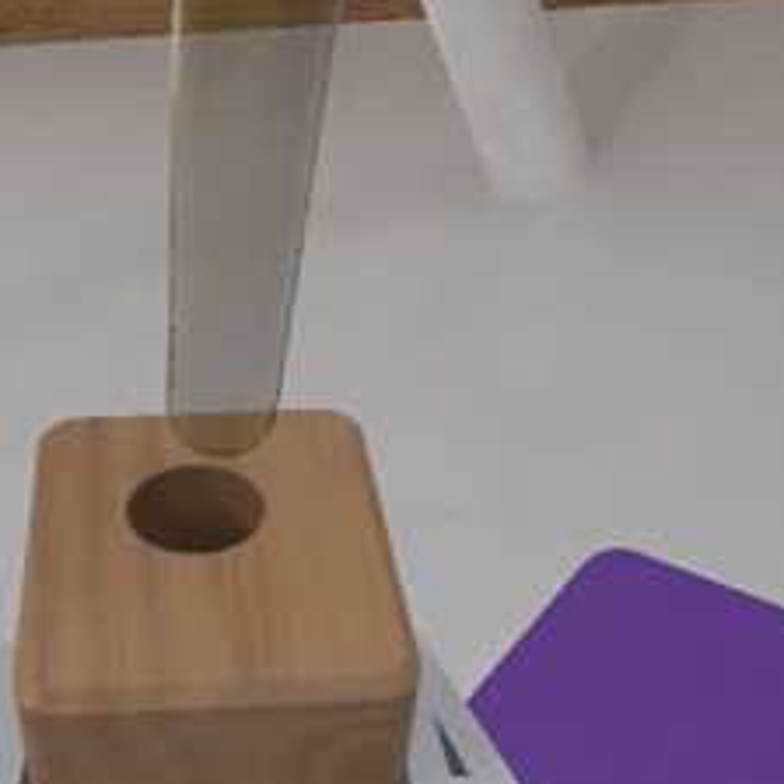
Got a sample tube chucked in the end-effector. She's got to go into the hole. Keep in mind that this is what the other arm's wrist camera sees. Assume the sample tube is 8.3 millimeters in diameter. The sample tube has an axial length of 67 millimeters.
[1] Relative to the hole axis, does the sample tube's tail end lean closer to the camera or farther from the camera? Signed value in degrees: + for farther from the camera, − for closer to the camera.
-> -18
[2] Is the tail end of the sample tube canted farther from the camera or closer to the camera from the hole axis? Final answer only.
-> Closer
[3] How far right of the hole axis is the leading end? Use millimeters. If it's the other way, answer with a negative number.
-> 2.0
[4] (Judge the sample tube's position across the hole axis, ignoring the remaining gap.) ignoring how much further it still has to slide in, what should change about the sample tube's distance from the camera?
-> make it closer
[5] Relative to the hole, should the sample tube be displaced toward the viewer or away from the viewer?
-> Toward the viewer
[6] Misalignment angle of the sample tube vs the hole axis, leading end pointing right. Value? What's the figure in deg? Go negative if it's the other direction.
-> -3
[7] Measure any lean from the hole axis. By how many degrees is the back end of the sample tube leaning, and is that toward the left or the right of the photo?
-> 3°, toward the right.
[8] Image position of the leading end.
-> [220, 415]
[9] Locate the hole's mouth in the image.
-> [195, 507]
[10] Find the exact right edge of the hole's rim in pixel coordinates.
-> [265, 506]
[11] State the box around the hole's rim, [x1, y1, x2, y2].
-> [126, 465, 265, 554]
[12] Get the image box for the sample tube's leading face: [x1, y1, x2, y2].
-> [171, 377, 270, 456]
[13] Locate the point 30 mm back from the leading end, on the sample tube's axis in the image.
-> [251, 73]
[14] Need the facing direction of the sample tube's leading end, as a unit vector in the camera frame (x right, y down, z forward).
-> [-0.05, 0.52, 0.85]
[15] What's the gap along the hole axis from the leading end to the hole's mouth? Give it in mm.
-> 6.4 mm
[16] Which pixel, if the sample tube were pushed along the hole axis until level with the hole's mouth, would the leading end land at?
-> [221, 483]
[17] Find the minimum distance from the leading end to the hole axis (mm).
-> 3.6 mm
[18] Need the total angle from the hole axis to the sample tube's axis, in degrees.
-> 18°
